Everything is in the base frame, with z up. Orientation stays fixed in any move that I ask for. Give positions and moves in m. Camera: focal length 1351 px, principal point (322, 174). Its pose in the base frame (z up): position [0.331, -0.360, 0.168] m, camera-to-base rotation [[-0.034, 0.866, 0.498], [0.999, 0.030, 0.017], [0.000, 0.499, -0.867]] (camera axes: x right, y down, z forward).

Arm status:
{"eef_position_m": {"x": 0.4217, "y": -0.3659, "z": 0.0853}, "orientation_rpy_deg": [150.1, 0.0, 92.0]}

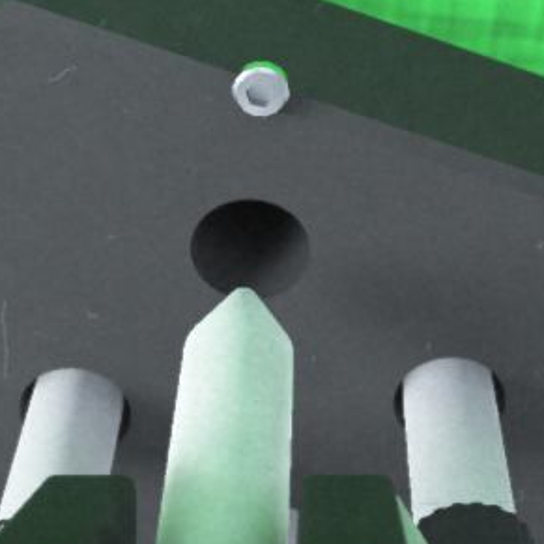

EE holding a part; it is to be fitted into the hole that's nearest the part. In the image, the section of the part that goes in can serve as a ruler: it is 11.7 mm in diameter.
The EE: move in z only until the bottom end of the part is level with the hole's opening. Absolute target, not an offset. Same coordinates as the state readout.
{"x": 0.4217, "y": -0.3659, "z": 0.0756}
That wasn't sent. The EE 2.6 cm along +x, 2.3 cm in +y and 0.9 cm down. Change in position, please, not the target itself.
{"x": 0.0260, "y": 0.0230, "z": -0.0090}
